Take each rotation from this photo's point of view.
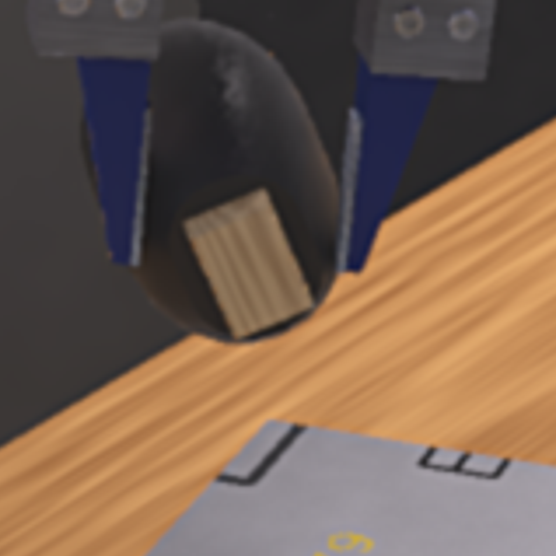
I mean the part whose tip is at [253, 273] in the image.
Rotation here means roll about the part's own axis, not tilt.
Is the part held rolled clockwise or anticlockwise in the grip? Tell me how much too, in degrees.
Anticlockwise, 27°
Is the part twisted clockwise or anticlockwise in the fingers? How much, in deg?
Anticlockwise, 27°
